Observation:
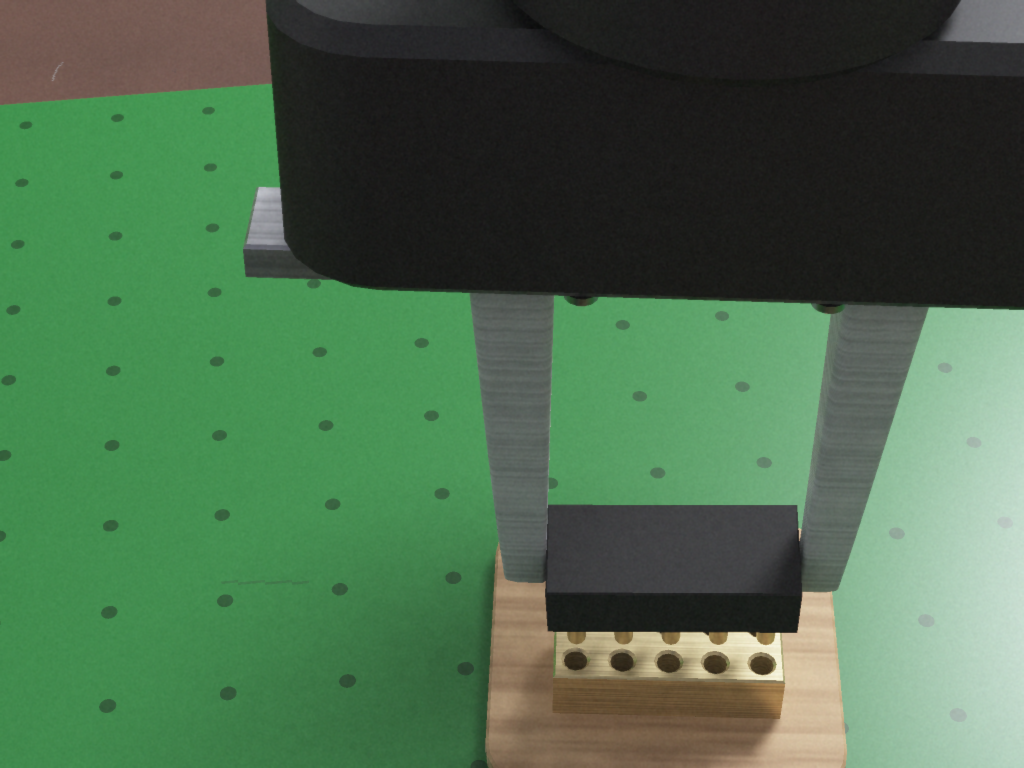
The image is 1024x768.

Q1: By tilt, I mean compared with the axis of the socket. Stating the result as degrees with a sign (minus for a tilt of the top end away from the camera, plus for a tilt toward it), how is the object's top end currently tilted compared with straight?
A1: +9.8°
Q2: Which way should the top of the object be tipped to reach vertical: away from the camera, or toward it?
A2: away
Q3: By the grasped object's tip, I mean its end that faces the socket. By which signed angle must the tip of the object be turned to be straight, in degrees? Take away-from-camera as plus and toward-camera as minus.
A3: -9.8°
